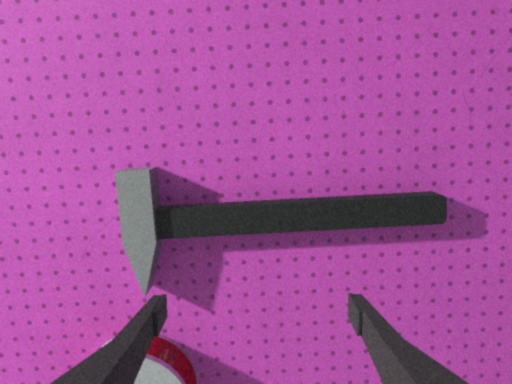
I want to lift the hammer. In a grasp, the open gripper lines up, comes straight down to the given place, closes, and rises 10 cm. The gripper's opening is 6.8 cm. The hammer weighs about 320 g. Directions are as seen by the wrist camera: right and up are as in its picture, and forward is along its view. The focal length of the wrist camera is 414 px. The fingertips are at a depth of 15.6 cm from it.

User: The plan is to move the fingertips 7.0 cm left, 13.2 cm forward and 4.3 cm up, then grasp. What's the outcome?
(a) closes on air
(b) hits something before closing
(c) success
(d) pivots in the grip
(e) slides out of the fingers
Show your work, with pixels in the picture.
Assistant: Open fingertips: [106, 191] and [204, 191]
Their height above the table: 1.1 cm
Way in: clear.
The fingers overlap it by 1.2 cm from their tips.
Width at the pads: 2.2 cm
Once gripped, the pads press on it head-on.
Weight: about 320 g
Center of mass: [162, 219], 2.5 cm horizontally from the middle of where it's gripped
The pads can hold that.
Answer: c

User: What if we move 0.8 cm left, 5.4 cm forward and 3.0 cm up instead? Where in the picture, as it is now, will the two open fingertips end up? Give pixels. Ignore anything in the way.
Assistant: [174, 217] and [308, 216]

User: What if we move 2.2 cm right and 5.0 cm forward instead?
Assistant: [232, 278] and [369, 277]

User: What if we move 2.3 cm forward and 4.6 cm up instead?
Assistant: [178, 185] and [335, 184]
